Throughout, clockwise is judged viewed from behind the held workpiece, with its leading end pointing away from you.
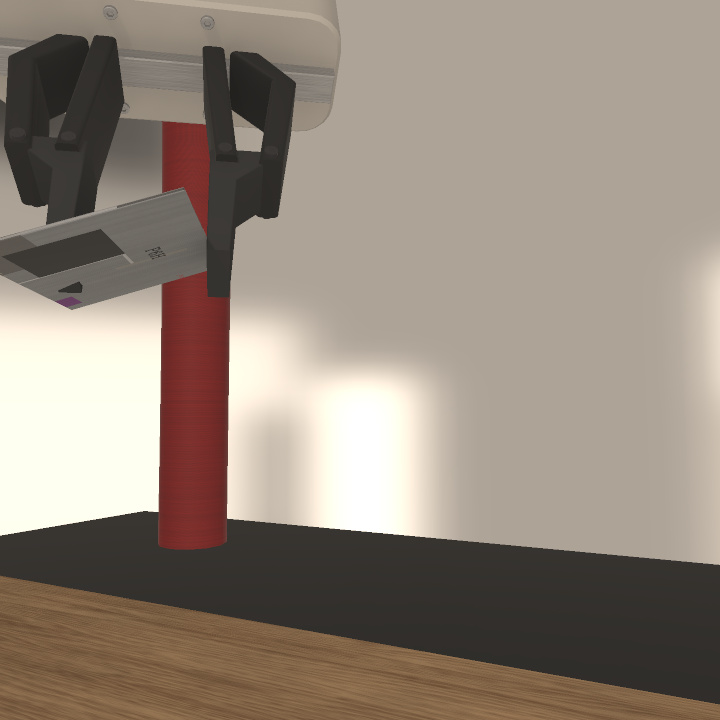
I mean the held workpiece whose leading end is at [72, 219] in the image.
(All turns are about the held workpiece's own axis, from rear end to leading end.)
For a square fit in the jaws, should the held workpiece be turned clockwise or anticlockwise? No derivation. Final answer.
anticlockwise
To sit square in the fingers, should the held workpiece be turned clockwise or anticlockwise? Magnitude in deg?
17.8° anticlockwise
